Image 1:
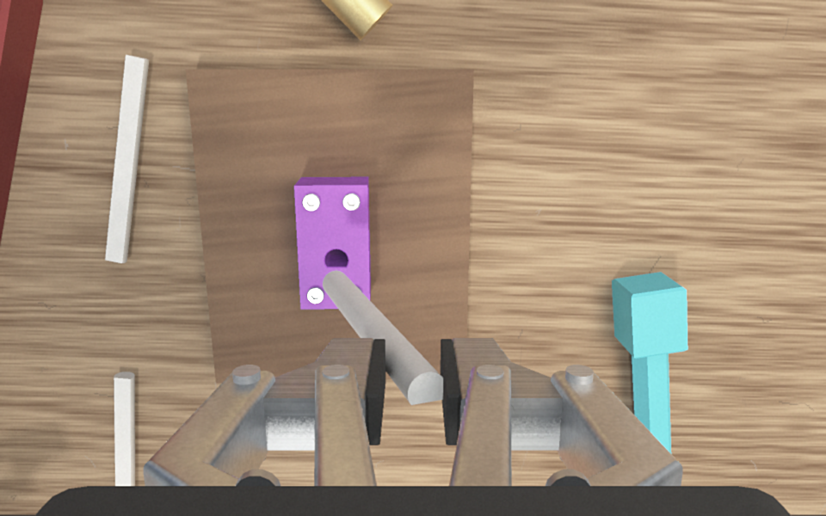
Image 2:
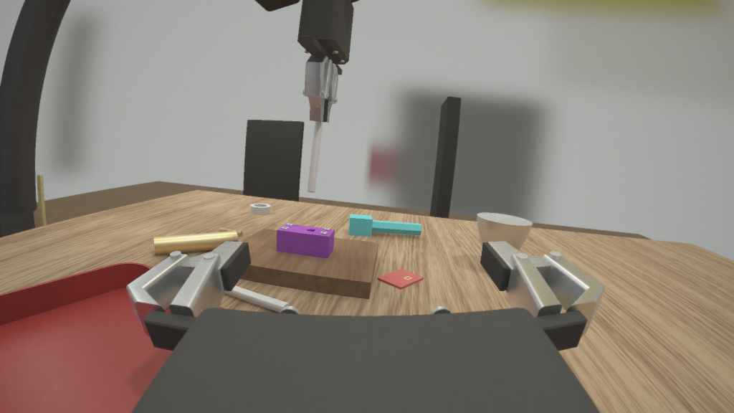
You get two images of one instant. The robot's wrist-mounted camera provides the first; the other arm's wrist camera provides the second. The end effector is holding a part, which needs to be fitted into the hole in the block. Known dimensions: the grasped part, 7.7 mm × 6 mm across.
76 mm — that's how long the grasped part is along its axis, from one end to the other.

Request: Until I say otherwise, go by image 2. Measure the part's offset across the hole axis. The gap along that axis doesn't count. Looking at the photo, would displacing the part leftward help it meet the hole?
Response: No

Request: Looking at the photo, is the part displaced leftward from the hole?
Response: Yes

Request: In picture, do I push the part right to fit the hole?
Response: Yes

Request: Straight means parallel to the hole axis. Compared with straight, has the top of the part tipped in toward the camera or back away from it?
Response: It has tipped 17 degrees back away from the camera.

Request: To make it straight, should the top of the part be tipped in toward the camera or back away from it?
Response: It should be tipped 17 degrees in toward the camera.

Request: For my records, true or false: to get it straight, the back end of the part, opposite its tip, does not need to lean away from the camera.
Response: True

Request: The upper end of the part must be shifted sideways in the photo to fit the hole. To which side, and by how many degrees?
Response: Left, 2°

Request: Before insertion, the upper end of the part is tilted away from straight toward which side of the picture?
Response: Right

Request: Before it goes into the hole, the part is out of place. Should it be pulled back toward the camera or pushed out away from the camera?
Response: Pulled back

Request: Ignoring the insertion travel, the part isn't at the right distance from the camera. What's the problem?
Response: It's too far from the camera.
